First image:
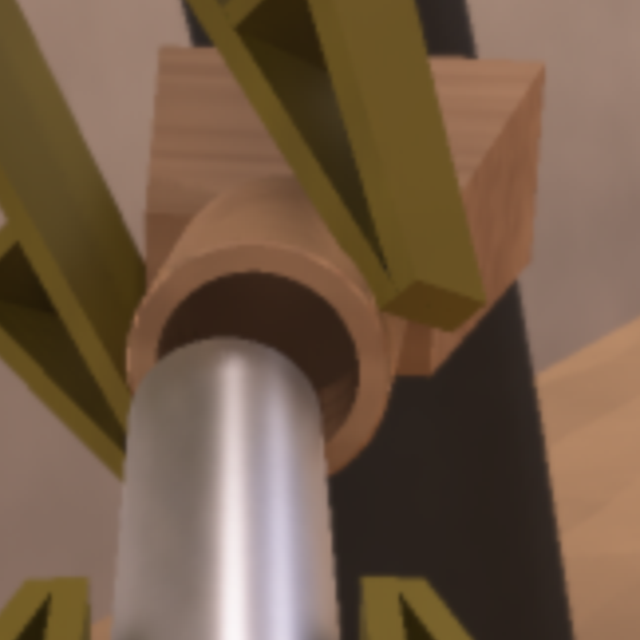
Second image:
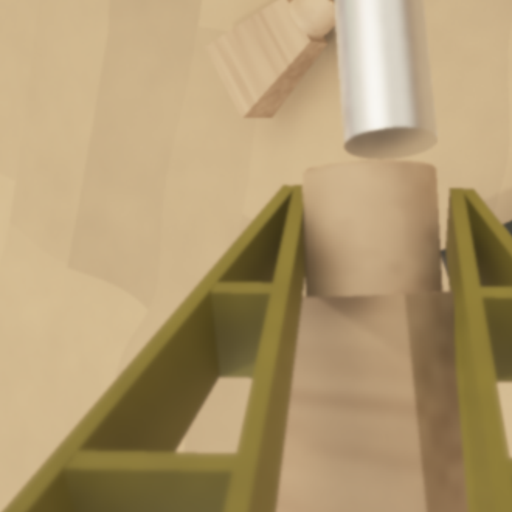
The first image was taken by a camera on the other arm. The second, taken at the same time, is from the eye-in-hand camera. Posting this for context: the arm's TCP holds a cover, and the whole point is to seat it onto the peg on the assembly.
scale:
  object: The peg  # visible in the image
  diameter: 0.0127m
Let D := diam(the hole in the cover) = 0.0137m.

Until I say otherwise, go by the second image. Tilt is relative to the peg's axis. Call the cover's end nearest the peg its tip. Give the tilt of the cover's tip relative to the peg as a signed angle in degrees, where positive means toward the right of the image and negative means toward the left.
+2.1°

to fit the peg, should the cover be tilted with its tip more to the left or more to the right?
left

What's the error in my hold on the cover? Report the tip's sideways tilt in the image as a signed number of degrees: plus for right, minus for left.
2.1°

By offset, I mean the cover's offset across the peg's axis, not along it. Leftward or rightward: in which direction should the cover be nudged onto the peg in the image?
Rightward

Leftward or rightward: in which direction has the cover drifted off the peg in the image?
Leftward

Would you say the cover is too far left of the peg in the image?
Yes

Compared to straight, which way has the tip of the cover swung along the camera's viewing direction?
Toward the camera
